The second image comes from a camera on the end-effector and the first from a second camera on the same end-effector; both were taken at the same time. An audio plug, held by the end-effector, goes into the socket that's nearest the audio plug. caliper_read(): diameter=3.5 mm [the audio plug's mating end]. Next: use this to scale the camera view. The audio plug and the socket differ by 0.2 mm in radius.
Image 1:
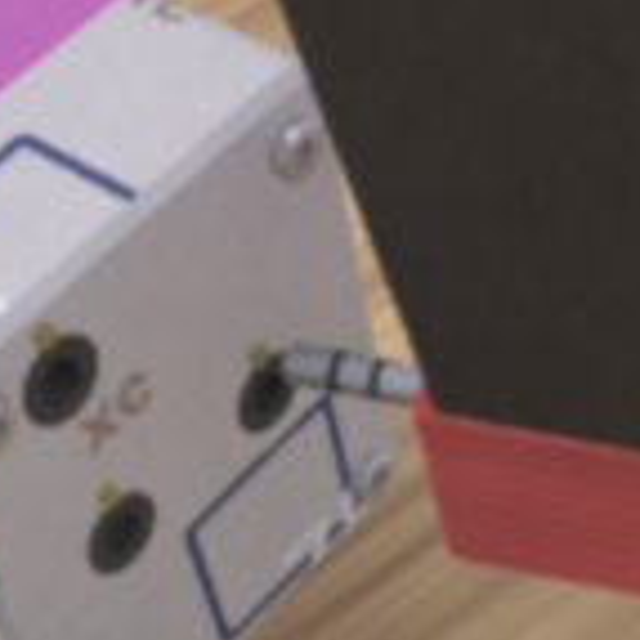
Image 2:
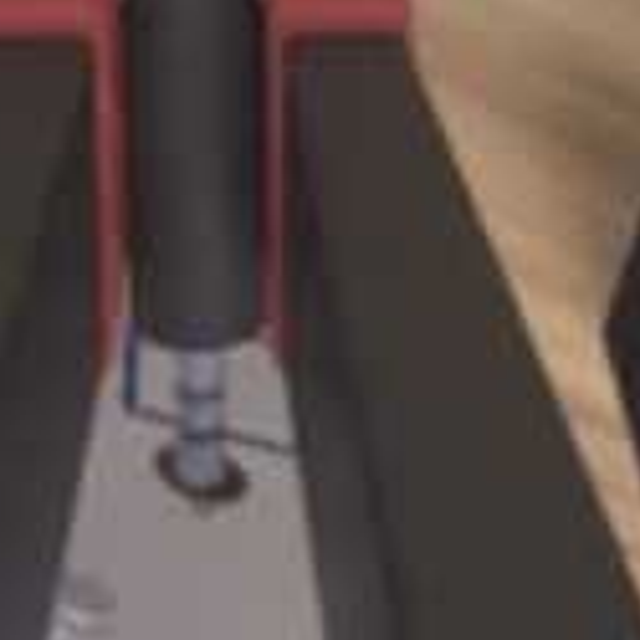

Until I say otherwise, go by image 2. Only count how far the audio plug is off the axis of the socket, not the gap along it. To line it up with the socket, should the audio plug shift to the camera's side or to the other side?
the other side
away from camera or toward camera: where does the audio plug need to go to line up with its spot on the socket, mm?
away from camera, 4.7 mm
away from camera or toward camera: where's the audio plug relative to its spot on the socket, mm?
toward camera, 4.7 mm
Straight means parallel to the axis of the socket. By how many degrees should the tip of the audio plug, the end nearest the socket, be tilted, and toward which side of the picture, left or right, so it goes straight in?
17° to the left
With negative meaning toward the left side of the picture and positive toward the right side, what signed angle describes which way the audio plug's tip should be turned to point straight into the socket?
-17°
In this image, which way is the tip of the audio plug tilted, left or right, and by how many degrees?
Right, 17 degrees
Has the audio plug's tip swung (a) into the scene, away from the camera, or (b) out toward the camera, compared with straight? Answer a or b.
a
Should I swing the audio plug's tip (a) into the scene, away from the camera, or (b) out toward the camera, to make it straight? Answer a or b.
b
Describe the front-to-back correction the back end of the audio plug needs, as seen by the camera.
Leaning away from the camera
